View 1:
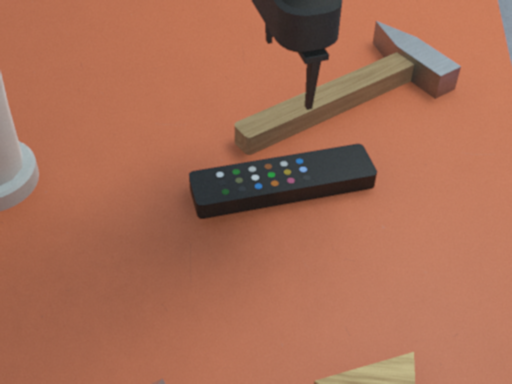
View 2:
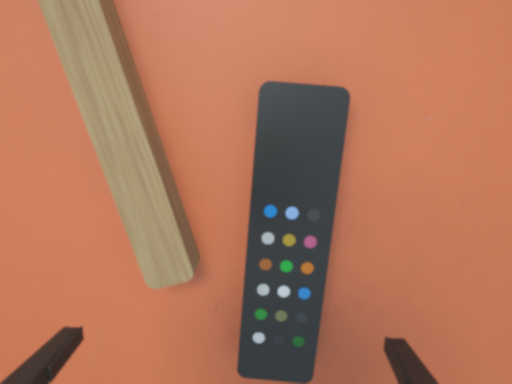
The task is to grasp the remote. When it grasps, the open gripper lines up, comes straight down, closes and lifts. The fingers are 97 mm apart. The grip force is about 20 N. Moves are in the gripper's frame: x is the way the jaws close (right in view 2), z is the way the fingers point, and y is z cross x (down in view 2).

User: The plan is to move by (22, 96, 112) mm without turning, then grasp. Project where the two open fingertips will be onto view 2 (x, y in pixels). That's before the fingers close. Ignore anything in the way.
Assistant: (207, 364) and (356, 369)

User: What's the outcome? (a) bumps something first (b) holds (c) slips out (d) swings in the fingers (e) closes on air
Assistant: c
